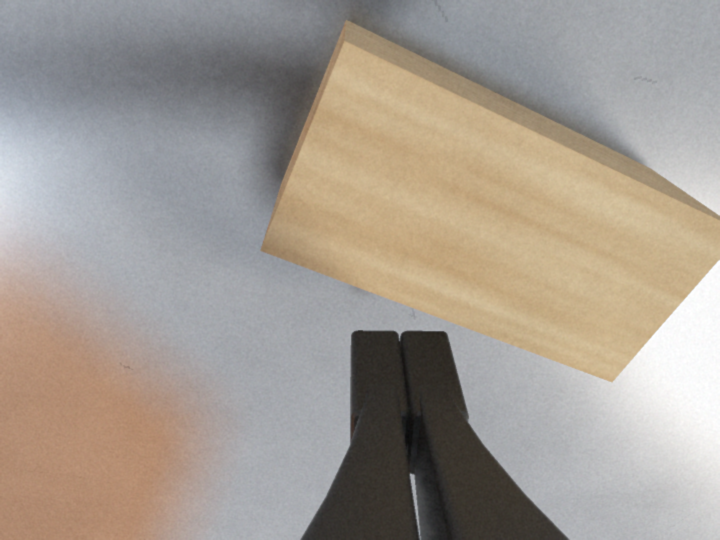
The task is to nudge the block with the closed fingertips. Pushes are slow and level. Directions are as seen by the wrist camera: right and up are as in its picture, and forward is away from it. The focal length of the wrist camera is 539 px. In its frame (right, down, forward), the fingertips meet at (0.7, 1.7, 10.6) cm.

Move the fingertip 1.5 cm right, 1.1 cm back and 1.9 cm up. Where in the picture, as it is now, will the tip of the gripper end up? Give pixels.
(486, 258)

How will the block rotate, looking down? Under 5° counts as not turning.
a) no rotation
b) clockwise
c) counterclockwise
c

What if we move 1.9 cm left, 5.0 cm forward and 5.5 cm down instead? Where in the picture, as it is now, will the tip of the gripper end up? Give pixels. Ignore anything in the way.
(320, 521)

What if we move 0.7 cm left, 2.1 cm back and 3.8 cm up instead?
(359, 135)
